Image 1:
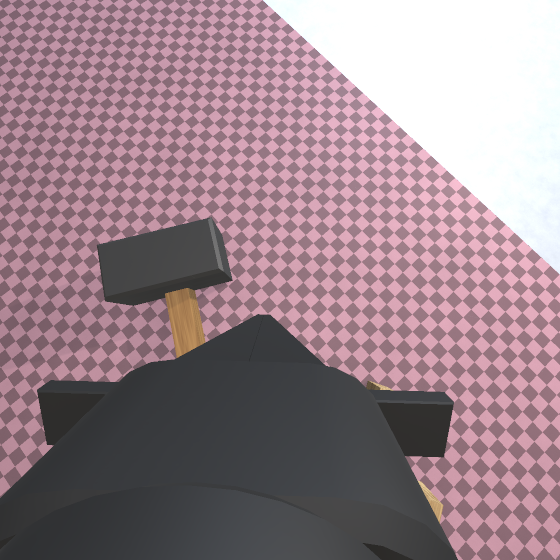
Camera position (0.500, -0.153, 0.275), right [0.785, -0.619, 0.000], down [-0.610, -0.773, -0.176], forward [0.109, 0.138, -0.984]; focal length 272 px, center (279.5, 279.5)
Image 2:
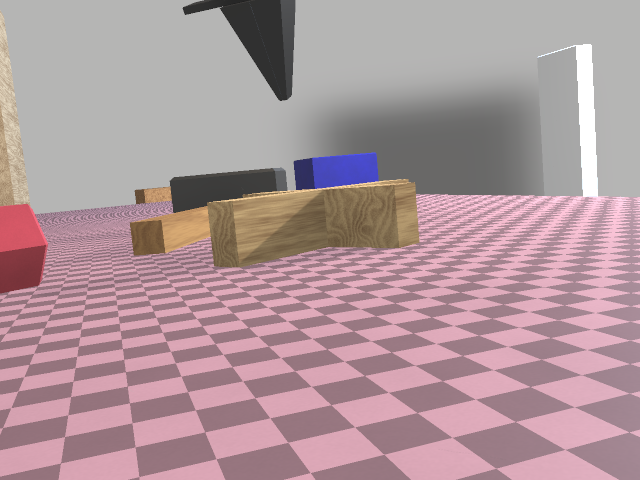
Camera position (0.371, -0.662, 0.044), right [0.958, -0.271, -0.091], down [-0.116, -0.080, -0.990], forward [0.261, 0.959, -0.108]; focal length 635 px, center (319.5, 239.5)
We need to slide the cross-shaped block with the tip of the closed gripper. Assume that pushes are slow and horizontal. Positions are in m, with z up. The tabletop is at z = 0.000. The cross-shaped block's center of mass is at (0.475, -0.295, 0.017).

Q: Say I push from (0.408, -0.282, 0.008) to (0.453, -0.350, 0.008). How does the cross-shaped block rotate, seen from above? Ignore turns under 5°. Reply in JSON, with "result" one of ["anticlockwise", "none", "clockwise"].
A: {"result": "anticlockwise"}
